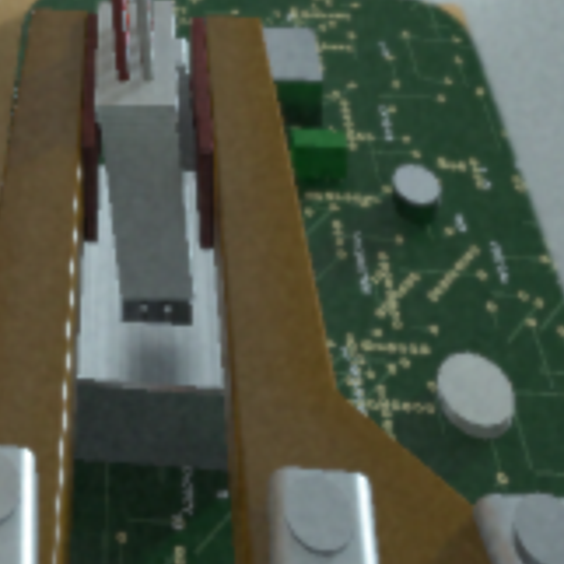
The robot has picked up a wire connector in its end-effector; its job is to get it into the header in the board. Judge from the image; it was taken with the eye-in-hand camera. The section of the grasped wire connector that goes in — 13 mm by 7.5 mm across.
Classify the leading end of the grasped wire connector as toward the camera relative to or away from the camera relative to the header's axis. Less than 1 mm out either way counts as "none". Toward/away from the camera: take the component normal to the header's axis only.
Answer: Toward
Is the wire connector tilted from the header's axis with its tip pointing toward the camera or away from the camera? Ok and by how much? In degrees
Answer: Toward, 1°
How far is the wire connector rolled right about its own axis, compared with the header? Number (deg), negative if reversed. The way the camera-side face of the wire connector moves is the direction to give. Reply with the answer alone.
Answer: 0
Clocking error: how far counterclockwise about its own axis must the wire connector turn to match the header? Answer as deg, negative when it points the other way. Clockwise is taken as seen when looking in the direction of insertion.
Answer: 0
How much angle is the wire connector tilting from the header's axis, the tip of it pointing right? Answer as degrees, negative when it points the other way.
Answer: 5
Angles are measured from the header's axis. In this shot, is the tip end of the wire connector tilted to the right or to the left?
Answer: It's tilted to the right.
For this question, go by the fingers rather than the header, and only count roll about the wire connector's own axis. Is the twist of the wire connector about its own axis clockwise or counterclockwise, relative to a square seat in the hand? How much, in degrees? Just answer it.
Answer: 0°
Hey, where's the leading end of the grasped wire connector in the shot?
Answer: (156, 244)
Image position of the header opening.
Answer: (155, 266)
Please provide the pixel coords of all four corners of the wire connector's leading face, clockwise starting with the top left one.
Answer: (122, 193), (189, 193), (194, 301), (120, 301)
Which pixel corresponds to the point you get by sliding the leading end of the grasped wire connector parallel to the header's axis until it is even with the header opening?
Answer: (157, 321)
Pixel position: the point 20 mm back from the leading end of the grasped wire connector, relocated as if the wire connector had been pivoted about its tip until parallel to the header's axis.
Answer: (154, 89)
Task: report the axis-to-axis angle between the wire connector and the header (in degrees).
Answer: 5°
